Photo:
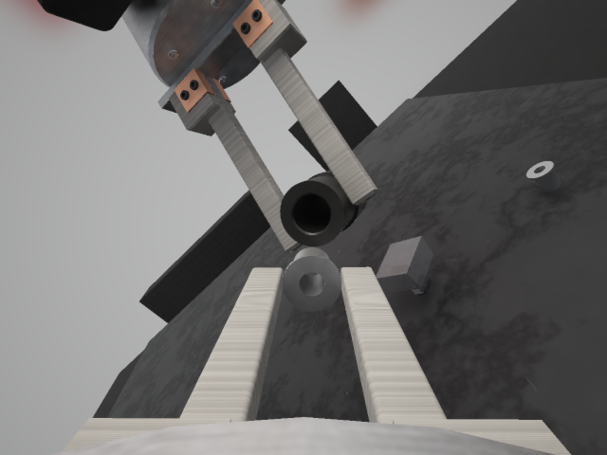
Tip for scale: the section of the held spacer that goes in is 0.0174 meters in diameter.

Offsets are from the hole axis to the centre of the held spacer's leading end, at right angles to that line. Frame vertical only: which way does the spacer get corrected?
Toward the top
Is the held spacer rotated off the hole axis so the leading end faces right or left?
left
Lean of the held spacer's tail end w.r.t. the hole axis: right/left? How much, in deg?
right, 17 degrees
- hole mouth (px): (311, 214)
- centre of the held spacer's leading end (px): (311, 265)
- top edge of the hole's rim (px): (311, 194)
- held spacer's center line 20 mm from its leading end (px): (311, 281)
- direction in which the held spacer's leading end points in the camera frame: [0.02, -0.22, 0.97]
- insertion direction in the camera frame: [0.31, -0.22, 0.92]
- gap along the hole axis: 3.6 mm
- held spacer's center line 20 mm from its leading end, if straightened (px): (297, 281)
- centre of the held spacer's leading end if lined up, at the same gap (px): (308, 215)
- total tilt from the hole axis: 17 degrees
